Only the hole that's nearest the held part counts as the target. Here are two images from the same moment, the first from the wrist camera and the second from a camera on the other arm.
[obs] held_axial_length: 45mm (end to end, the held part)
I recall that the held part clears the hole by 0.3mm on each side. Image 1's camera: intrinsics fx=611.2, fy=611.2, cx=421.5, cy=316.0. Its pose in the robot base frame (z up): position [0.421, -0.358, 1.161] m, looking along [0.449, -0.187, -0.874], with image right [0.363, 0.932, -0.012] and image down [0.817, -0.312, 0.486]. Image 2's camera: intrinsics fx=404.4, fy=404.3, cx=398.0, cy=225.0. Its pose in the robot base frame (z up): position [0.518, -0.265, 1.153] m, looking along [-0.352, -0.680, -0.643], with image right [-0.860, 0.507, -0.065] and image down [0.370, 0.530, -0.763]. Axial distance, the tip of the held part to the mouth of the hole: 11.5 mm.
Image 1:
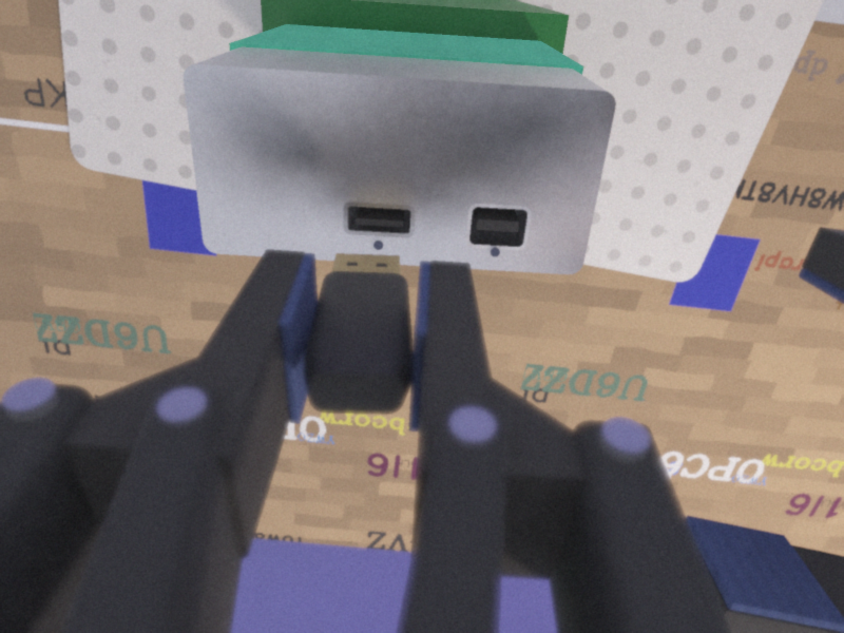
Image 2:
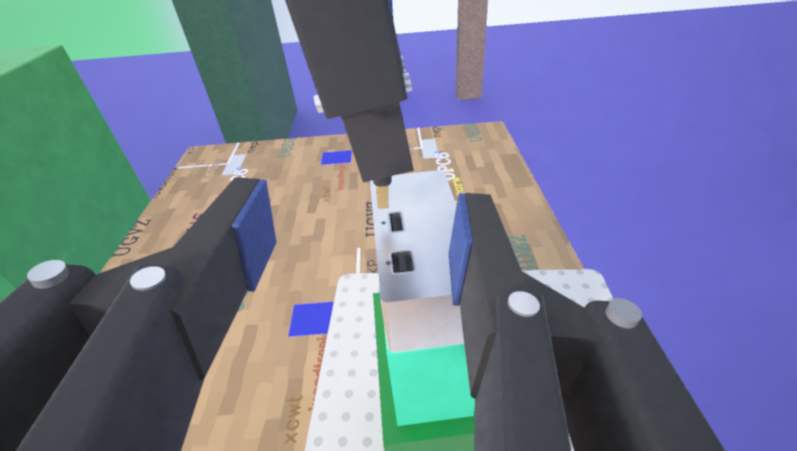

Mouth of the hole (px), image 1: [379, 220]
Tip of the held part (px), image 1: [367, 265]
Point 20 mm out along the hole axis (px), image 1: [370, 260]
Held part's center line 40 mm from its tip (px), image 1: [358, 374]
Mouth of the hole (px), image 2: [396, 221]
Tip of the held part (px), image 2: [382, 199]
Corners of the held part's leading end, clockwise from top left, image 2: [375, 191], [386, 190], [389, 208], [377, 209]
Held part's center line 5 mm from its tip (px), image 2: [382, 190]
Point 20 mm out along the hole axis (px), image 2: [392, 182]
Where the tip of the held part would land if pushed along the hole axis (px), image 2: [384, 221]
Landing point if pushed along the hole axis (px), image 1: [372, 242]

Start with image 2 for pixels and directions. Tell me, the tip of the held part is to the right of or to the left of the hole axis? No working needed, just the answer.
Left

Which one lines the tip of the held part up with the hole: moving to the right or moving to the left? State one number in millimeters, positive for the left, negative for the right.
-4.9

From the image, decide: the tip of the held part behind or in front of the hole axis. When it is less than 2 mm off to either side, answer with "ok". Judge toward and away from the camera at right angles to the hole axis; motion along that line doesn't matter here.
ok

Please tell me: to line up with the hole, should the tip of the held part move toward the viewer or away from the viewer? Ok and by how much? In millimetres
Toward, 1.1 mm

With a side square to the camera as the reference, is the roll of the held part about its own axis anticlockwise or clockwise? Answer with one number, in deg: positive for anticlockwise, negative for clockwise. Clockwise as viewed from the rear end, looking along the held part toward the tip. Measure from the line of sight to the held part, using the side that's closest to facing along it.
+3.2

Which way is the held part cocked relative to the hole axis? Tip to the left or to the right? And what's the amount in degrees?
Left, 3.7°

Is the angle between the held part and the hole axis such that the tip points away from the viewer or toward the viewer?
Away

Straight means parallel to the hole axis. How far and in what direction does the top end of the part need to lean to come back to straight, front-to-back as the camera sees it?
3.3° away from the camera

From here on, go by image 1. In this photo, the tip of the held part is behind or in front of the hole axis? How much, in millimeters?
Behind, 5.0 mm

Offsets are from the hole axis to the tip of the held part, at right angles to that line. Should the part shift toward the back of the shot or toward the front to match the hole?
Toward the front
